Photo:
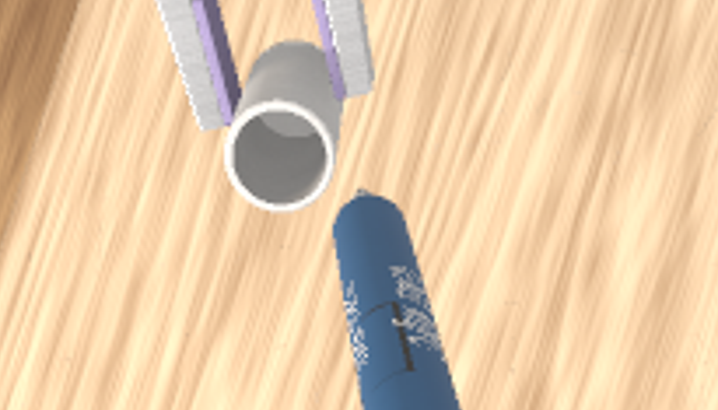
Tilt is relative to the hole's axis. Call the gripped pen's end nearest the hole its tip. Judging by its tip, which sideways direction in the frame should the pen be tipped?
Right
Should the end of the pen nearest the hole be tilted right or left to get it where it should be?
right
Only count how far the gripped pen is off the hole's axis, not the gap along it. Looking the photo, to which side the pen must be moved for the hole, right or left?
Left
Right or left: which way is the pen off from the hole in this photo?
It's off to the right.
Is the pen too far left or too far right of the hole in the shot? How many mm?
Right, 13 mm
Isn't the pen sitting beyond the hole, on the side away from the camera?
Yes
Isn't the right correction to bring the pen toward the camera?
Yes
